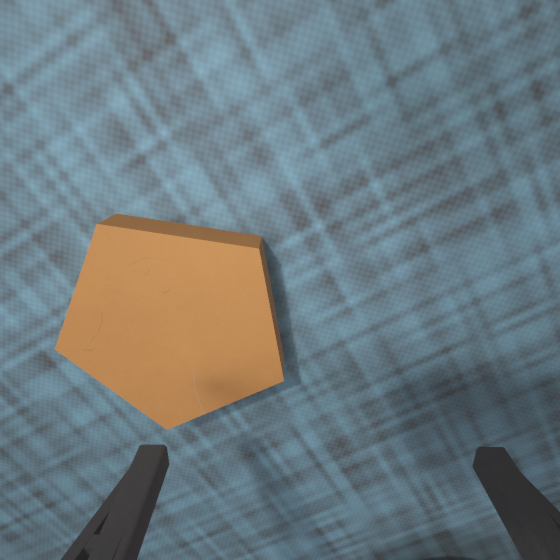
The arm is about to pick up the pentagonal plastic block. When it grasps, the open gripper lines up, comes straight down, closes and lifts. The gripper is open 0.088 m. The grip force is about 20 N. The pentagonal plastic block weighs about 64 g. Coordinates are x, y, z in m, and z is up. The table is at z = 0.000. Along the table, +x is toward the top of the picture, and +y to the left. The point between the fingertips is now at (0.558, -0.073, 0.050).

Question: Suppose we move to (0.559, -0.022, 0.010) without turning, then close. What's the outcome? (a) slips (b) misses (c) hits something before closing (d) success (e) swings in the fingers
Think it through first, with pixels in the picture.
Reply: Open fingertips: (65, 370) and (293, 371)
Their height above the table: 0.010 m
Way in: clear.
The fingers overlap it by 0.005 m from their tips.
Width at the pads: 0.070 m
Once gripped, the pads press on it about 20° from head-on.
Weight: about 64 g
Center of mass: (178, 322), 0.020 m horizontally from the middle of where it's gripped
The pads can hold that.
Answer: d

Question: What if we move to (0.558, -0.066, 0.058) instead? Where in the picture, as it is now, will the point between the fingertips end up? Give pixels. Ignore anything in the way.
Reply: (298, 479)

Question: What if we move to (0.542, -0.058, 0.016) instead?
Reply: (273, 419)

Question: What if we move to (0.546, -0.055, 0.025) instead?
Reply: (265, 428)

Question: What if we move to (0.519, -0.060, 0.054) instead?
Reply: (276, 559)

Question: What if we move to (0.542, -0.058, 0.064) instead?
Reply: (269, 540)

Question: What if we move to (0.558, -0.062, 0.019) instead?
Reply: (282, 387)

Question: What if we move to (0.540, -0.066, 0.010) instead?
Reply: (294, 411)
